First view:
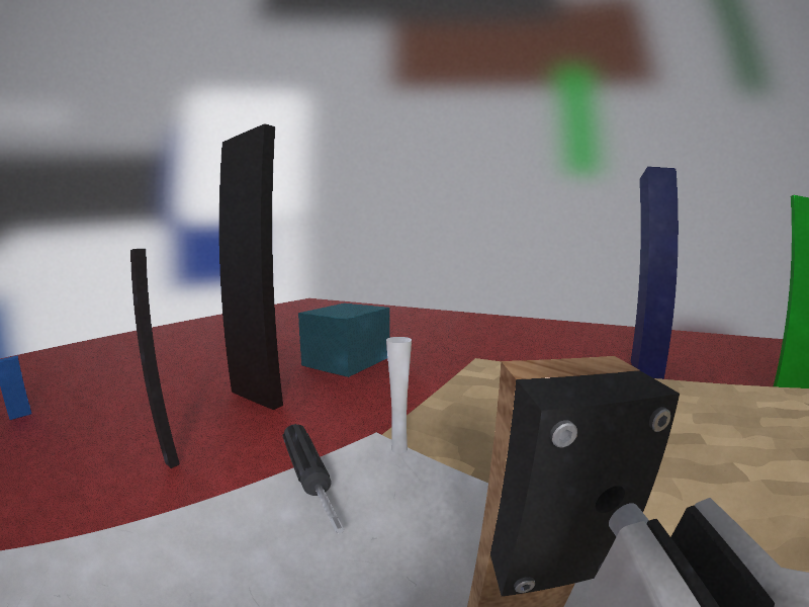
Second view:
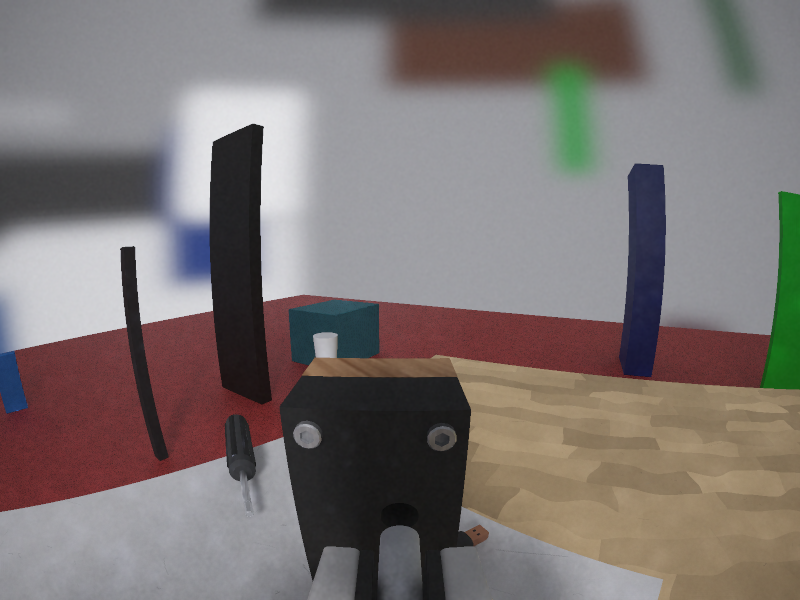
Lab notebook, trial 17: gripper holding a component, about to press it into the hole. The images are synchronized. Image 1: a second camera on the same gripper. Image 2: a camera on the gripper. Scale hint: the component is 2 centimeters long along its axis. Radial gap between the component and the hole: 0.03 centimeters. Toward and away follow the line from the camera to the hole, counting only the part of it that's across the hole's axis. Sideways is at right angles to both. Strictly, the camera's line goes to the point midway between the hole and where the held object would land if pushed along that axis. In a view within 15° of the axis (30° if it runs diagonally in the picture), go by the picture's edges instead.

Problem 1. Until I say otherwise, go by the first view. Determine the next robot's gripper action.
It's lined up and straight, so guide it straight in.
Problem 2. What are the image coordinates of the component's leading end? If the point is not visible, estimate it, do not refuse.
[623, 516]
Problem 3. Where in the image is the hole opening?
[610, 499]
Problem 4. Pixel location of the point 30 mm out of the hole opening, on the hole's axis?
[673, 584]
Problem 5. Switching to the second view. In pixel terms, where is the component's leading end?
[399, 538]
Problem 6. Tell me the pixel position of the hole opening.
[399, 516]
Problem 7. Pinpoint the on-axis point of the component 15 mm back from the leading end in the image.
[399, 595]
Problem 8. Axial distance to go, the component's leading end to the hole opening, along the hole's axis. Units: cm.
0.70 cm
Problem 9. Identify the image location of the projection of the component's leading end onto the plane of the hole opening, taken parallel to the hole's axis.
[399, 516]
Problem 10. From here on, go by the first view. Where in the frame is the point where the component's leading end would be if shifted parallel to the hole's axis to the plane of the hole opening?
[610, 499]
